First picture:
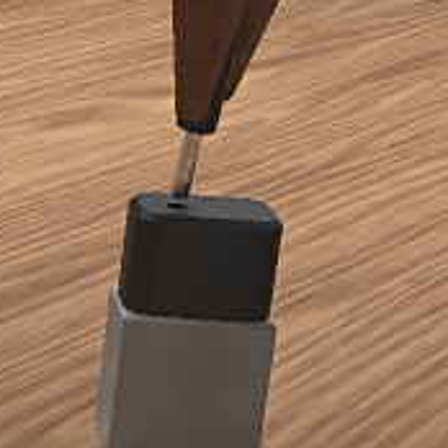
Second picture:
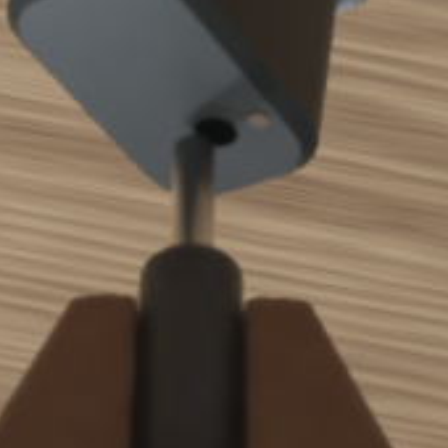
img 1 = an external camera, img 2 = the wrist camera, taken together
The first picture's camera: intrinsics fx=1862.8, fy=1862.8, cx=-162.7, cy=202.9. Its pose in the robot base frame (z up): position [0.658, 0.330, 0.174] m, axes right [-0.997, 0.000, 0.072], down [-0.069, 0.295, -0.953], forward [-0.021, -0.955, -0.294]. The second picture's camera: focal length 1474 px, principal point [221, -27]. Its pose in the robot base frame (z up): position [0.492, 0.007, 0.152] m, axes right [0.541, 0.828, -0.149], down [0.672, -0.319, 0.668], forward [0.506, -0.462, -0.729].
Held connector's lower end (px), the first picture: [178, 196]
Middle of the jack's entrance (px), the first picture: [176, 206]
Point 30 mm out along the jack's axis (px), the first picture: [194, 74]
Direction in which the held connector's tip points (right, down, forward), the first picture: [-0.12, 0.86, 0.49]
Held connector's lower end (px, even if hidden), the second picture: [194, 146]
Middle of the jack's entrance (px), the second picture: [216, 131]
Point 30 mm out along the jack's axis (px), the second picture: [161, 402]
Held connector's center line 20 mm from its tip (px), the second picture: [191, 298]
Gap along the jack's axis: 1.7 mm
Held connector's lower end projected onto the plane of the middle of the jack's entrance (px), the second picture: [197, 133]
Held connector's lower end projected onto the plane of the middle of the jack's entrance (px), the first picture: [177, 204]

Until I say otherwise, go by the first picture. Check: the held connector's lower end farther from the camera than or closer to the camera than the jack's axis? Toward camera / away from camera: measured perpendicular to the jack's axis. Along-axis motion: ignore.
Farther

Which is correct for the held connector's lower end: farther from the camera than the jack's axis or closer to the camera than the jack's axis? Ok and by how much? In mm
2.0 mm farther

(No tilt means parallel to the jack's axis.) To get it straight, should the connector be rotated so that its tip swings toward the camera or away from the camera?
Toward the camera

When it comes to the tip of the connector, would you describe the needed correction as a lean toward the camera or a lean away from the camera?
Toward

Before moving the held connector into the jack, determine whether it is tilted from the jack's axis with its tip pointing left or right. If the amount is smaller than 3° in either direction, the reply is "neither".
Left

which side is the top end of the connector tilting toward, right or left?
right

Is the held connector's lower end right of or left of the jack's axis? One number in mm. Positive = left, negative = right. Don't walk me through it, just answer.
-0.2

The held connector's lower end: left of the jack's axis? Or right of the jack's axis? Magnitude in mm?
0.2 mm right
